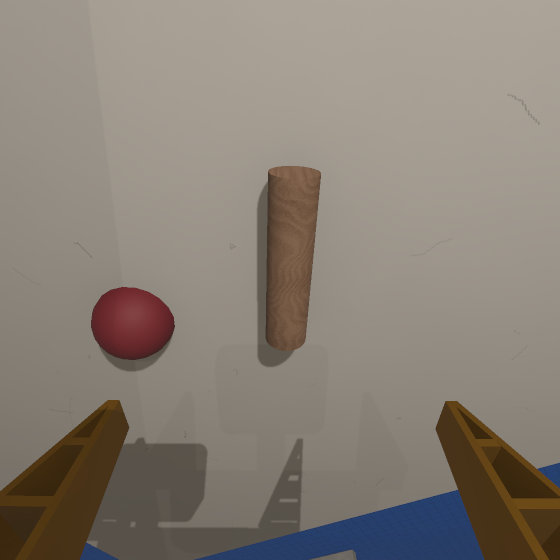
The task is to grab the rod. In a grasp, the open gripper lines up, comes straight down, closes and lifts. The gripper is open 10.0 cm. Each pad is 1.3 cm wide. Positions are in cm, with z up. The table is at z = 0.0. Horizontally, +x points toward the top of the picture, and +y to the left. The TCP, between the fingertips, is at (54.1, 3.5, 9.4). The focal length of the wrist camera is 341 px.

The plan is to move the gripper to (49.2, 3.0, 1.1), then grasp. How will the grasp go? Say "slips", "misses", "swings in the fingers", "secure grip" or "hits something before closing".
misses

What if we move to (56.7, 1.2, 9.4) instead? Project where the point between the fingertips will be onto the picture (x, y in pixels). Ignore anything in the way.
(365, 352)

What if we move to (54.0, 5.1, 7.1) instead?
(239, 365)

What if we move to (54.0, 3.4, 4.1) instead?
(284, 316)

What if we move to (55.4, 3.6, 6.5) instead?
(279, 325)
